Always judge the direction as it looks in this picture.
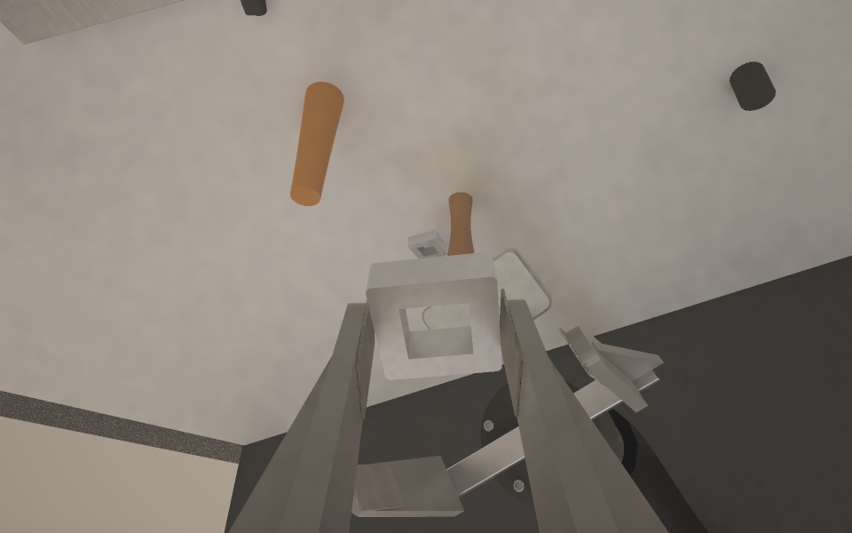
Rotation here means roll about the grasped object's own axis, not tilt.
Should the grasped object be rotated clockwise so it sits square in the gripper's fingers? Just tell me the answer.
Yes
